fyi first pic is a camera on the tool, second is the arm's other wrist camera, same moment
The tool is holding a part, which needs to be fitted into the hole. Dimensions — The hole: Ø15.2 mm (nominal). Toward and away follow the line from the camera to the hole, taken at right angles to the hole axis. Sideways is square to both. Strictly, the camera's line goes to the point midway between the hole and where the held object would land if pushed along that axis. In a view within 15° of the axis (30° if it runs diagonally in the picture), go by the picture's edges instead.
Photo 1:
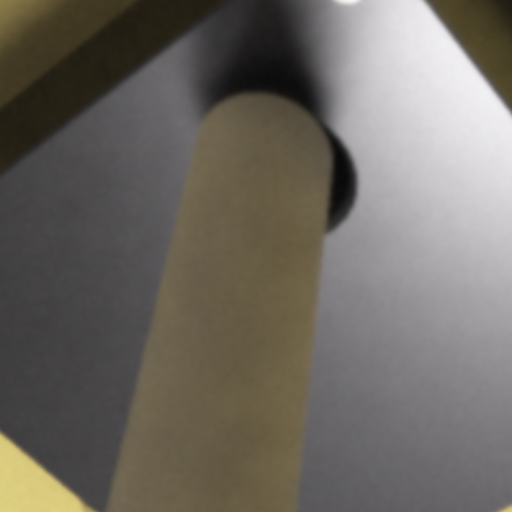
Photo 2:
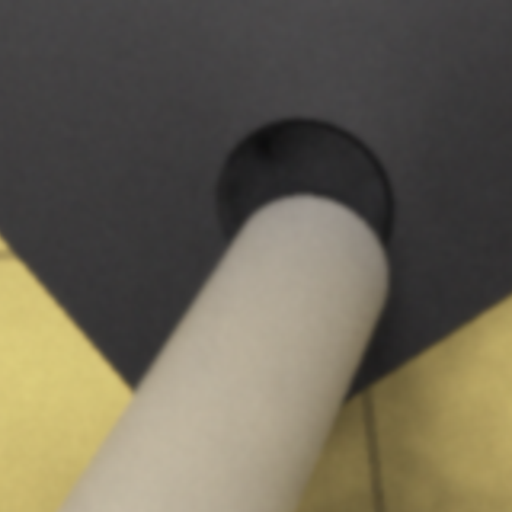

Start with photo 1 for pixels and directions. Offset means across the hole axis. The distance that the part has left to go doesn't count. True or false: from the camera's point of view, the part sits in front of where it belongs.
True
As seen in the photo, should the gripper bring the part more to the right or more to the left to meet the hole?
It should bring it more to the right.
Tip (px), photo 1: (264, 157)
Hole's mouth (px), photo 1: (283, 176)
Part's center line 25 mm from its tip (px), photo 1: (243, 279)
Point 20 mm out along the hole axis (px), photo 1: (253, 269)
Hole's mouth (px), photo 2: (305, 207)
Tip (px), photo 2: (310, 273)
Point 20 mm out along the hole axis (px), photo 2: (280, 281)
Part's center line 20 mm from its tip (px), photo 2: (266, 355)
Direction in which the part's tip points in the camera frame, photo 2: [0.08, -0.52, 0.85]
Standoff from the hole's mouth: 4.7 mm
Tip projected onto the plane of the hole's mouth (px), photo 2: (315, 255)
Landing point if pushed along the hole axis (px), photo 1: (270, 136)
